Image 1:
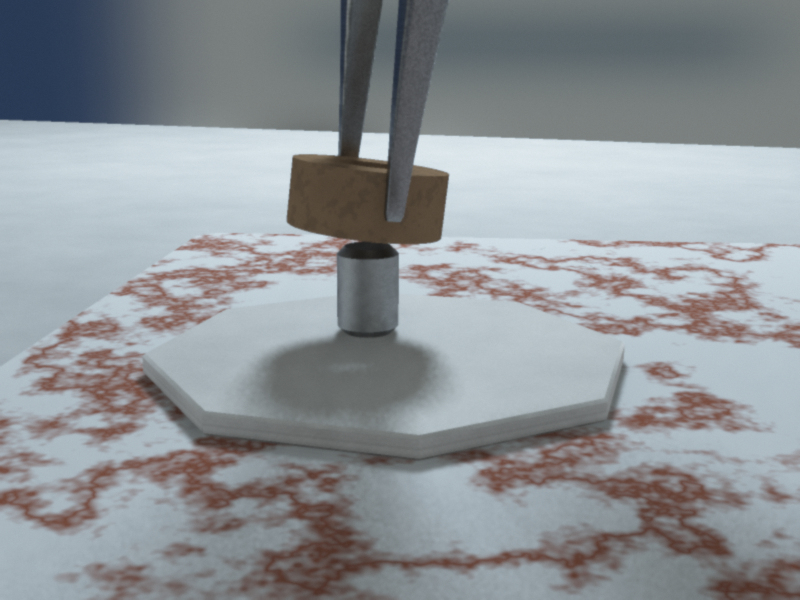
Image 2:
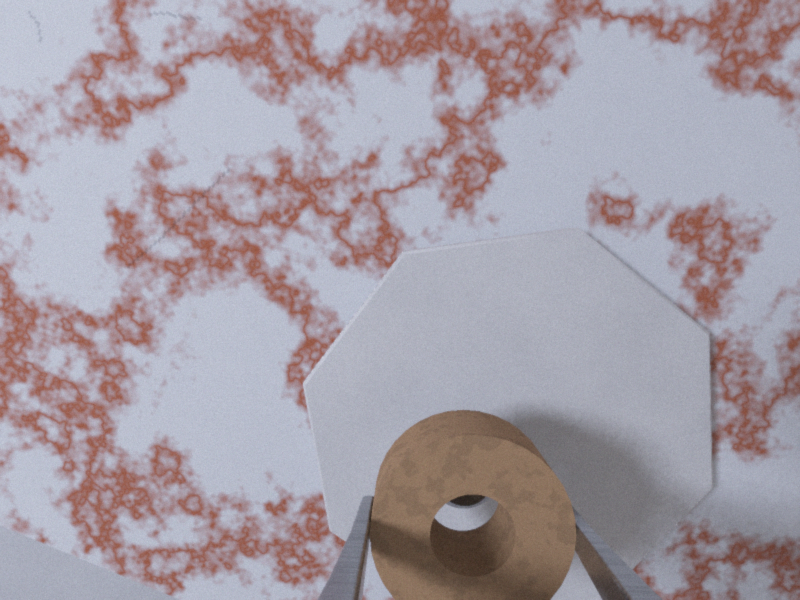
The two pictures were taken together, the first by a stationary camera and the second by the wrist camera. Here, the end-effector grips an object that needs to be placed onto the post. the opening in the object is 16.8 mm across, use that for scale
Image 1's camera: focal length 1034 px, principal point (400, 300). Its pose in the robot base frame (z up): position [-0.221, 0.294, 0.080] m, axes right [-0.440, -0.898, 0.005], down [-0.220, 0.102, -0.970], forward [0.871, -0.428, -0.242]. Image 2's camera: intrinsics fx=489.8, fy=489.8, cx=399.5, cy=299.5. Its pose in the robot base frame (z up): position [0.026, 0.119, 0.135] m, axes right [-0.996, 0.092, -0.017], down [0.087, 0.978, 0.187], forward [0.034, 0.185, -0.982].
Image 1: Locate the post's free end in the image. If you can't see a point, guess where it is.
(367, 245)
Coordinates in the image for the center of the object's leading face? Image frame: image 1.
(364, 229)
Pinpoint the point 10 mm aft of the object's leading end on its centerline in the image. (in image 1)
(368, 191)
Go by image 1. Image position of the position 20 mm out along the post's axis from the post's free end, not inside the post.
(367, 168)
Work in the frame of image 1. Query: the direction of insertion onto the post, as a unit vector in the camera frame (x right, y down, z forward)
[-0.01, 0.97, 0.24]
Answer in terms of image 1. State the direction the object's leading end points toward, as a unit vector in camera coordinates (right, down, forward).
[-0.12, 0.97, 0.20]
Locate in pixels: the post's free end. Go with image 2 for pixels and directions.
(465, 483)
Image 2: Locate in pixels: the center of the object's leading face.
(462, 495)
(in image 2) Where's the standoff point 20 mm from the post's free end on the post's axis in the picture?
(476, 539)
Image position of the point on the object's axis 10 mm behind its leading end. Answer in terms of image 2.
(468, 517)
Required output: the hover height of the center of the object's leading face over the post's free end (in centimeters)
0.41 cm
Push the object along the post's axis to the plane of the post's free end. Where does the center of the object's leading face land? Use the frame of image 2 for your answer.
(460, 485)
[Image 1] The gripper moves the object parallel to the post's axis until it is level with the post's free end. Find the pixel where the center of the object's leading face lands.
(364, 245)
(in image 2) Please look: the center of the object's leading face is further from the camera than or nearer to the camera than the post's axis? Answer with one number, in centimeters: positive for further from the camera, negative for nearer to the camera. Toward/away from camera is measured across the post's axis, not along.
0.04
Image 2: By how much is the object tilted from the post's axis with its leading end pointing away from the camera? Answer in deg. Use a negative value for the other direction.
7
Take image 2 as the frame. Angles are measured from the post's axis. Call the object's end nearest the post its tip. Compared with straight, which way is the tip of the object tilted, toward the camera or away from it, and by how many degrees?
Away from the camera, 7°
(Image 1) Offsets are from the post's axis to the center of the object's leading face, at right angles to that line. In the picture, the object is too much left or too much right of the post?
Too much left
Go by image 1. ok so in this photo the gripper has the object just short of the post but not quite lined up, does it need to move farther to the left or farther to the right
farther to the right
